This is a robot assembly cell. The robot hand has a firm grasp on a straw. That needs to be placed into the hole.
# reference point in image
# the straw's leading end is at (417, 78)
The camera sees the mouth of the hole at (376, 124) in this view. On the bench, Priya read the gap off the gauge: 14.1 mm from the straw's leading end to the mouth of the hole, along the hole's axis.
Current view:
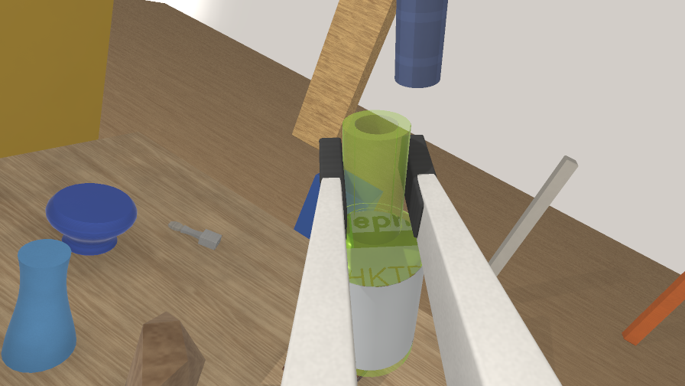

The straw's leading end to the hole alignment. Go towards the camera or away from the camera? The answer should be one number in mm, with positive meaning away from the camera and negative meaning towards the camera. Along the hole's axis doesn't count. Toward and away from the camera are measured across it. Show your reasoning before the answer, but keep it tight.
Tip at (417, 78), hole at (376, 124)
Gap along the axis ≈ 14.1 mm
Pushed straight in, it lands at (410, 142)
Its miss has a component of 16.3 px towards the camera
Scale that way ≈ 2.03 px/mm
Offset = 16.3 / 2.03 = 8.0 mm
Final answer: +8.0
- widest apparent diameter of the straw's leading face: 46 px
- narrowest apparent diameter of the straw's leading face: 19 px
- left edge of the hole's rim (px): (354, 123)
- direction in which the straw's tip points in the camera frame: [0.06, 0.77, 0.63]
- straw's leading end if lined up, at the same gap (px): (379, 64)
